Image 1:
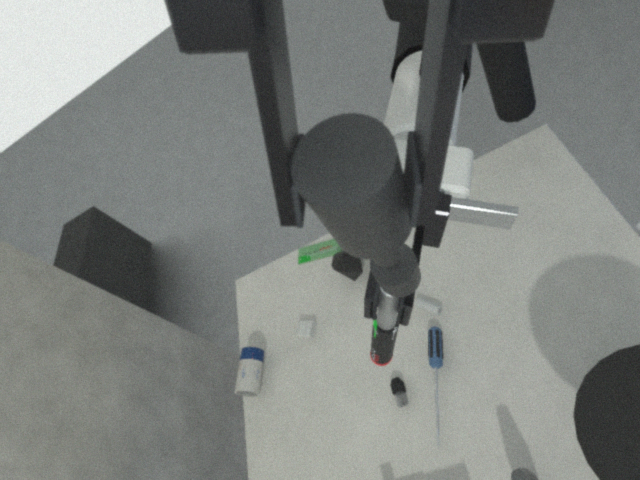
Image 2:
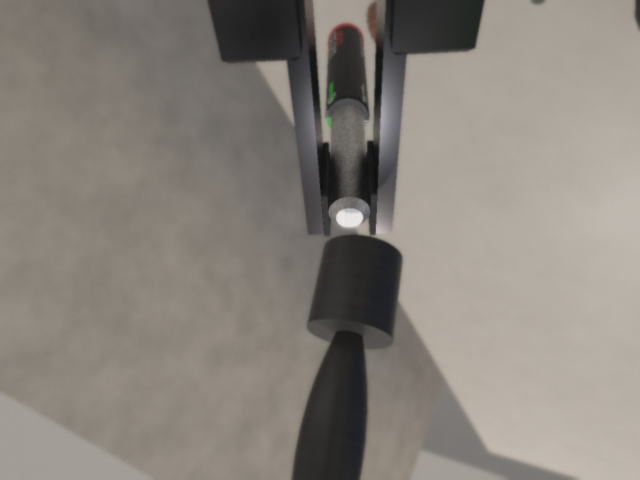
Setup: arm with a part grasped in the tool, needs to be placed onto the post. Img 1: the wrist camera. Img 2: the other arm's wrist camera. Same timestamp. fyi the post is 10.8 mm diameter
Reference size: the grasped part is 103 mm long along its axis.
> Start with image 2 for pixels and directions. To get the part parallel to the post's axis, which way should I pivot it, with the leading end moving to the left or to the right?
Left

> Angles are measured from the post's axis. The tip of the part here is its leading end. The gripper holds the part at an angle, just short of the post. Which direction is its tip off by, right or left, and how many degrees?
Right, 11 degrees

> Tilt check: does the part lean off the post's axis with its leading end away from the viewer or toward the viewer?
Toward

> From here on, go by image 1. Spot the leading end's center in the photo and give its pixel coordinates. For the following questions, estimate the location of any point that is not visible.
(399, 276)

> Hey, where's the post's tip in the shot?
(391, 284)

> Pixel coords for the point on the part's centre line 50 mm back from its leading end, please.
(380, 237)

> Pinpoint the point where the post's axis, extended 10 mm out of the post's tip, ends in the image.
(393, 274)

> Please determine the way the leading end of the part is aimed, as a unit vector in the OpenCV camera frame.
[0.30, 0.35, 0.89]

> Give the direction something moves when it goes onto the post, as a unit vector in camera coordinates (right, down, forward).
[0.07, 0.54, 0.84]

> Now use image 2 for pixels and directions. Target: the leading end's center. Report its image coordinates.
(362, 254)

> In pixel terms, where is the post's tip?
(349, 217)

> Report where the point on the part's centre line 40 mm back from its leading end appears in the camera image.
(333, 431)

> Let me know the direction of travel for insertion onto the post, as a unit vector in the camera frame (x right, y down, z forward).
[0.03, -0.73, 0.68]

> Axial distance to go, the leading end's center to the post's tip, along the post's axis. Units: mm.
11 mm

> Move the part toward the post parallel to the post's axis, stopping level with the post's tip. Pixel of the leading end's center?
(361, 221)

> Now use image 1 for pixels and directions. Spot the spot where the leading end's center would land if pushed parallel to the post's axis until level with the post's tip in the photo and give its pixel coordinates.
(397, 287)
